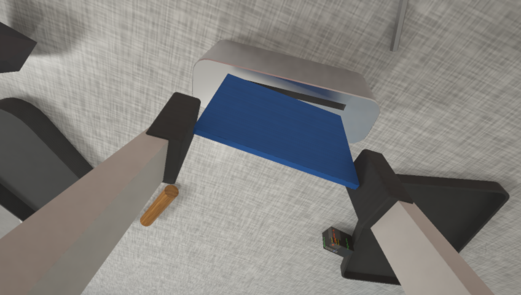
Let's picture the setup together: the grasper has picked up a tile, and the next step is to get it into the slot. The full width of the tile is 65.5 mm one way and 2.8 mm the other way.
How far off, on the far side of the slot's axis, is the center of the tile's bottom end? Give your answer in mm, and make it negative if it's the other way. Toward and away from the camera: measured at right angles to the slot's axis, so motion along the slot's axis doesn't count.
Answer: -1.1

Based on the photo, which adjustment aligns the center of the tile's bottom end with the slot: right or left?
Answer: right

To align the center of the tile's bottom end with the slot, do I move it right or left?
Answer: right

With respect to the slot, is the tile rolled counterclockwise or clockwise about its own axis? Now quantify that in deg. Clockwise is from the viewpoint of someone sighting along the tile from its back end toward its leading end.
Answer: 7 deg clockwise

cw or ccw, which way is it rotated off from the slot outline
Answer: cw

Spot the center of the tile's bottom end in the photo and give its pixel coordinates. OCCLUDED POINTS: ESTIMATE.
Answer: [284, 97]

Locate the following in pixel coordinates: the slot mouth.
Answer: [288, 93]

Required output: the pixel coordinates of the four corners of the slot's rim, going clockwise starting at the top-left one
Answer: [231, 76], [346, 104], [343, 110], [230, 82]

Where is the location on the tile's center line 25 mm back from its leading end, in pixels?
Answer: [282, 120]

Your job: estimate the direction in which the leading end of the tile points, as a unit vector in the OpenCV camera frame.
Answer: [0.13, -0.60, 0.79]

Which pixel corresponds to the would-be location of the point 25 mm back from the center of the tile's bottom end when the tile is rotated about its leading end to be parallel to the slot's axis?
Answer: [282, 120]

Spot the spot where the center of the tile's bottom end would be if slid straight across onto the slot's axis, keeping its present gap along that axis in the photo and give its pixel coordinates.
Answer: [288, 99]

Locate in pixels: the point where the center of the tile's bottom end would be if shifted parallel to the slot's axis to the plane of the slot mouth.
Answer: [285, 91]

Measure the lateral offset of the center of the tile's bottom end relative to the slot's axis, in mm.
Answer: 2.2
